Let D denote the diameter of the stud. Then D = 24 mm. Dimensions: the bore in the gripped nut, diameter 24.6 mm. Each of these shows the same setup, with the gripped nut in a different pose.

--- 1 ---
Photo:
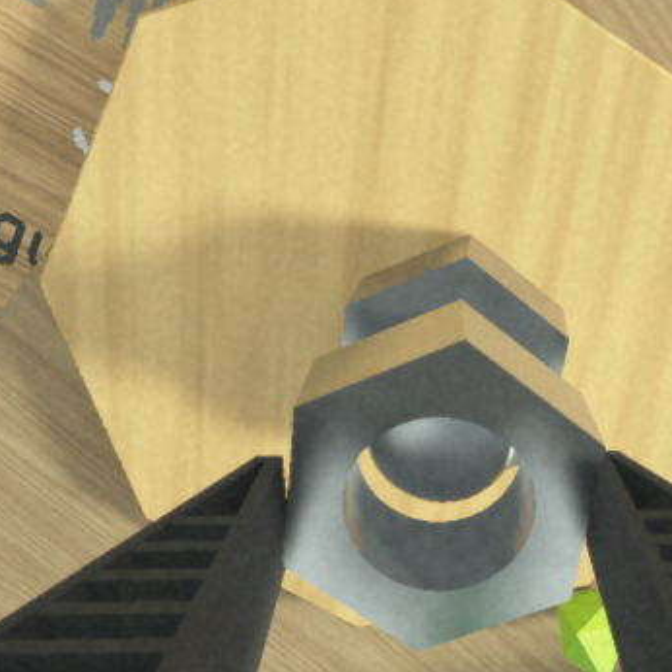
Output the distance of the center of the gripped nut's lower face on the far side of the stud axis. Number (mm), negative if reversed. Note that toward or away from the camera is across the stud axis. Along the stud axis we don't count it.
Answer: 0.1
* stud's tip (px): (439, 436)
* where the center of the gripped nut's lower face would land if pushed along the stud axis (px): (440, 437)
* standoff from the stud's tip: 3.8 mm

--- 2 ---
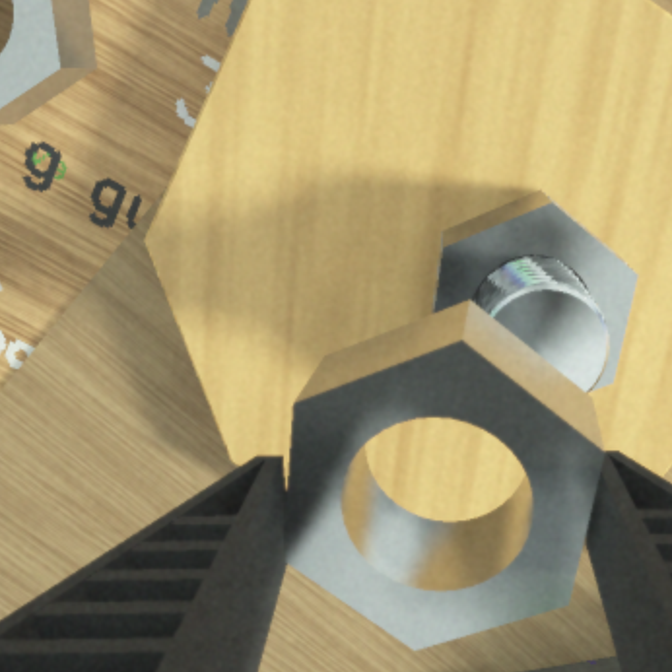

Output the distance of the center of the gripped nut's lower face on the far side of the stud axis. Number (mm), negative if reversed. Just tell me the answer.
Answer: 2.2
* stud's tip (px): (543, 351)
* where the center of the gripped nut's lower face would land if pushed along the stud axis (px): (445, 384)
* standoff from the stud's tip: 29.6 mm

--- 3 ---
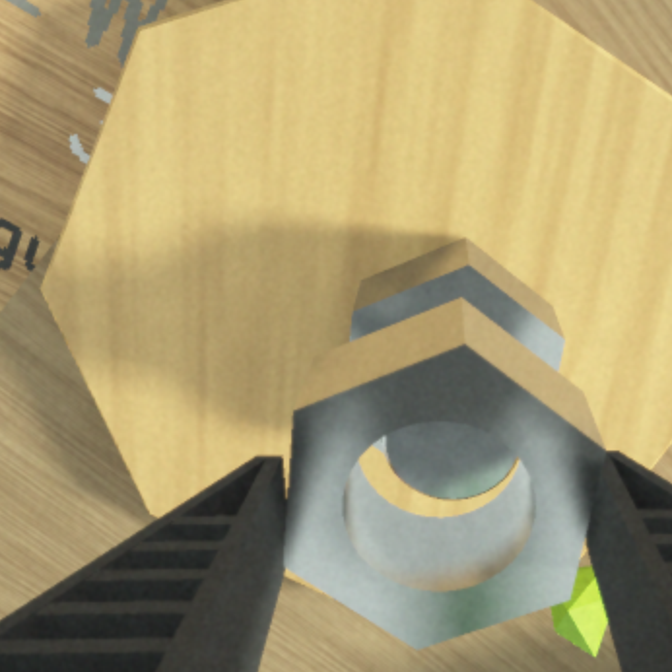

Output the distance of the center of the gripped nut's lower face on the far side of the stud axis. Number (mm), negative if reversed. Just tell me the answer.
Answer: -4.9
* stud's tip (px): (452, 440)
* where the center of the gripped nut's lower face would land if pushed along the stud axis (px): (439, 412)
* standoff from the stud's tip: 11.5 mm

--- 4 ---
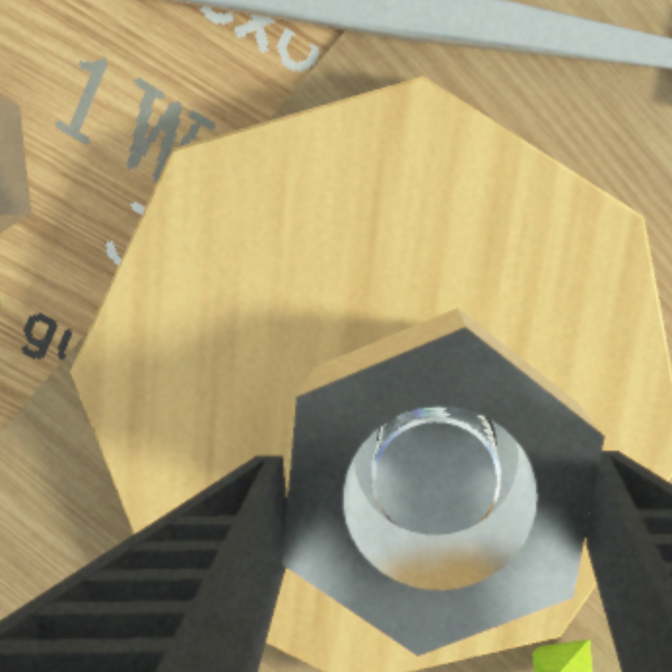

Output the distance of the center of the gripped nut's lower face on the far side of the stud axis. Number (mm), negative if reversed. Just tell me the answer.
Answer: -11.2
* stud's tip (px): (436, 481)
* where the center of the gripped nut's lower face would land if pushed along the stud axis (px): (436, 420)
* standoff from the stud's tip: 24.2 mm

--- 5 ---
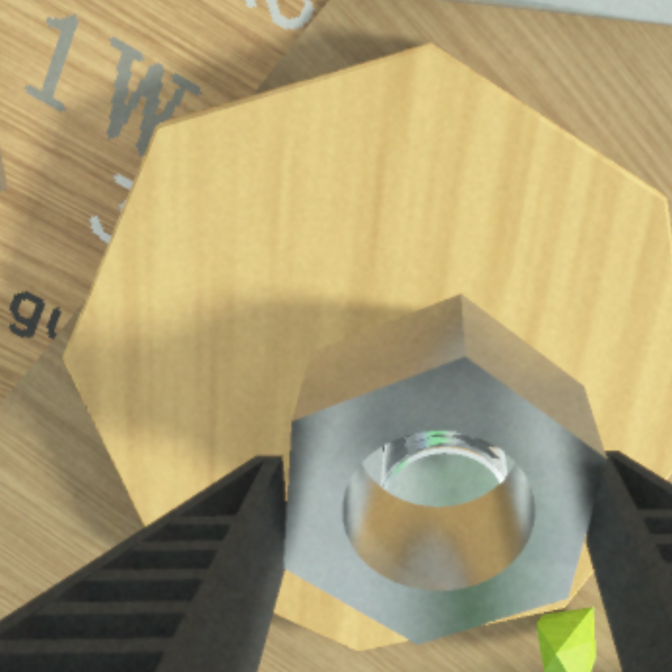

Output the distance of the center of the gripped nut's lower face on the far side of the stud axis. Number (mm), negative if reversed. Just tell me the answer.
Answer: -22.0
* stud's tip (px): (445, 508)
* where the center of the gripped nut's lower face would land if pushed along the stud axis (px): (438, 391)
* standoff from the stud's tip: 17.8 mm

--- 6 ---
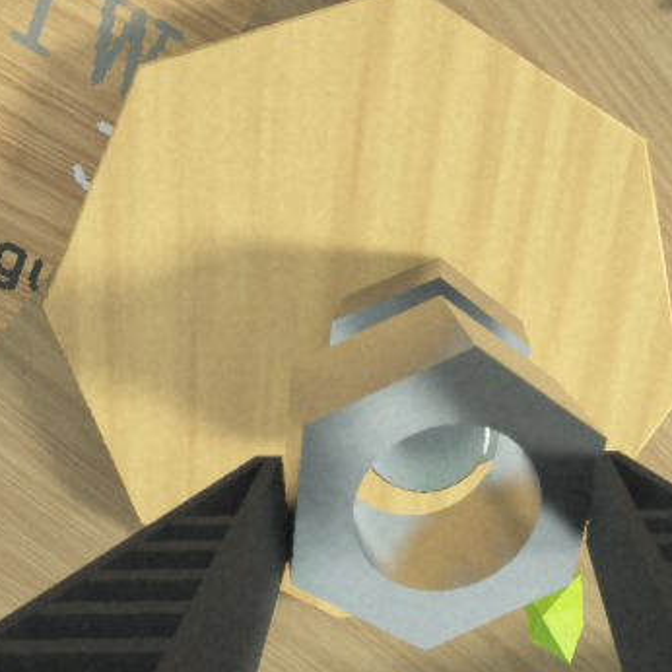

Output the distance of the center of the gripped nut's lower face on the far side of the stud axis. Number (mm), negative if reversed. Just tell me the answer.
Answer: -7.3
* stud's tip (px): (423, 434)
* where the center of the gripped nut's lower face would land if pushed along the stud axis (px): (420, 393)
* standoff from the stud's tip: 22.2 mm
